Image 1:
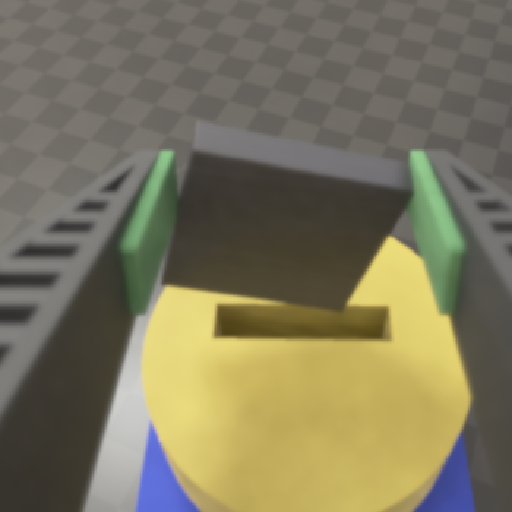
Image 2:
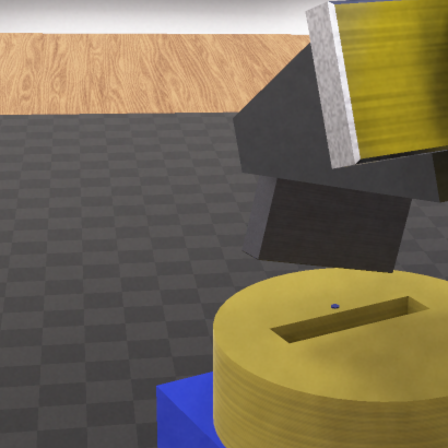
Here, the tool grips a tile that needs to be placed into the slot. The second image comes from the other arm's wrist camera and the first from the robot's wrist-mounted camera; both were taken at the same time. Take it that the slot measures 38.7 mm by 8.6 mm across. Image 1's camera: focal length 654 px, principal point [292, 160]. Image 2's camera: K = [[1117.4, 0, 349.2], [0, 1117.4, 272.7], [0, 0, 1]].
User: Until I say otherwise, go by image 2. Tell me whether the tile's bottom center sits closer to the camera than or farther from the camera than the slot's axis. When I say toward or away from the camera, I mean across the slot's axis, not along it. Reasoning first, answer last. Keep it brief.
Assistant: Image 2: bottom at [319, 262], slot at [352, 318]
Image 1: bottom at [254, 285], slot at [302, 321]
Let g be the gap along the axis, d the offset away from image 2's camera, and s the offset to the right in image 2
s ≈ -7.7 mm
In image 2 it looks 11.8 mm out along the axis: 0.91 g + 0.42 d + 0.01 s = 11.8
In image 1 it looks -9.8 mm across the axis (right is positive): 0.55 d + 0.83 s = -9.8
Solving: g = 15.9 mm, d = -6.2 mm
Final answer: closer
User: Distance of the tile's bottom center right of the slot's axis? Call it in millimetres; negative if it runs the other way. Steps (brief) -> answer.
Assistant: Bottom at [319, 262], slot at [352, 318]
Gap along the axis ≈ 15.8 mm
Pushed straight in, it lands at [317, 328]
Its miss has a component of 34.1 px left
Scale that way ≈ 4.42 px/mm
Offset = 34.1 / 4.42 = 7.7 mm
Final answer: -7.7
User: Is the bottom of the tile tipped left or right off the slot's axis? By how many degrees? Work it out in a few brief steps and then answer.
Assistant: Bottom at [319, 262]
10 mm back along its center line: [330, 218]
If it were straight, that would be at [321, 219]
The difference has a component of 9.0 px right
At about 4.64 px/mm, that's 9.0 / 4.64 = 1.9 mm
Its back end leans asin(1.9 / 10) = 11° that way, so its bottom points left
Final answer: 11 degrees left
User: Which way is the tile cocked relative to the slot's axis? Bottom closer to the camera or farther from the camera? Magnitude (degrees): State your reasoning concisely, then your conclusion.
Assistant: Bottom at [319, 262]
10 mm back along its center line: [330, 218]
If it were straight, that would be at [321, 219]
The difference has a component of 3.0 px farther from the camera
At about 1.57 px/mm, that's 3.0 / 1.57 = 1.9 mm
Its back end leans asin(1.9 / 10) = 11° that way, so its bottom points closer to the camera
Final answer: 11 degrees closer
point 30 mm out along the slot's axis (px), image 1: [304, 242]
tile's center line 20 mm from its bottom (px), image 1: [279, 224]
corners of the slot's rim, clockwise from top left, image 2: [269, 328], [408, 295], [430, 308], [289, 343]
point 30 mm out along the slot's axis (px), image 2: [358, 193]
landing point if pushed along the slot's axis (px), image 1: [257, 324]
